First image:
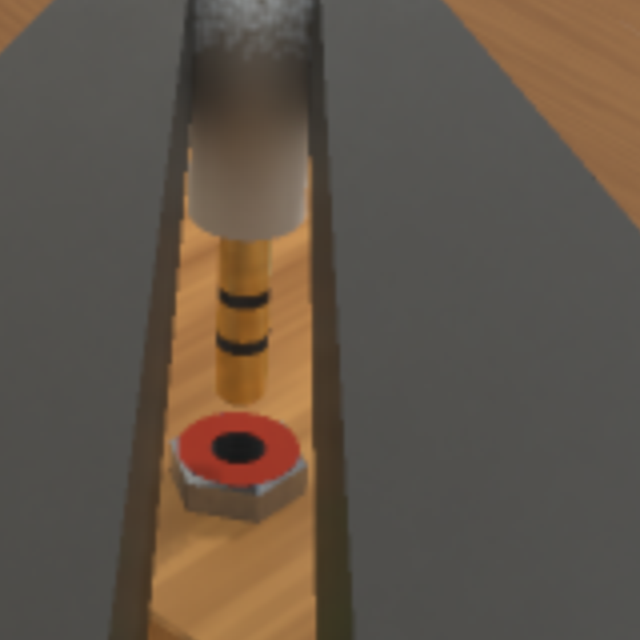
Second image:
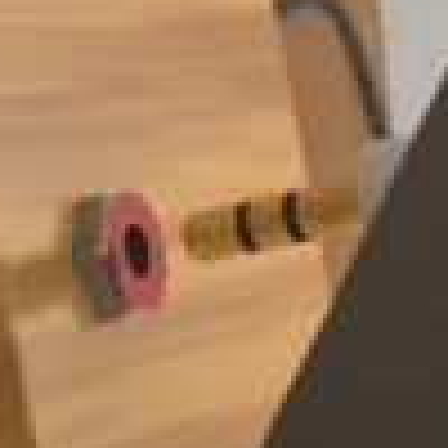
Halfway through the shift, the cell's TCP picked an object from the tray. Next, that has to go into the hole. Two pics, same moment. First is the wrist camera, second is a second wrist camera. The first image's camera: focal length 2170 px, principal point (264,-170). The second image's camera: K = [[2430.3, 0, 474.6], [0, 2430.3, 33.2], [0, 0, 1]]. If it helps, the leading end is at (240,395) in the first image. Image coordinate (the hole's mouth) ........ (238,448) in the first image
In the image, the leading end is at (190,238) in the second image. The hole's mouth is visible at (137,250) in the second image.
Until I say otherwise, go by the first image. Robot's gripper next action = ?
It's lined up and straight, so push it straight in.
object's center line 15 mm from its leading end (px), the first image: (247,197)
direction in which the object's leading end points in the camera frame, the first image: [-0.03, 0.95, 0.32]
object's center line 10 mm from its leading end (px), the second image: (324,211)
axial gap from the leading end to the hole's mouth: 4 mm
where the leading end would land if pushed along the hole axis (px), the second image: (137,249)
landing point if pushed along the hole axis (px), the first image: (238,447)
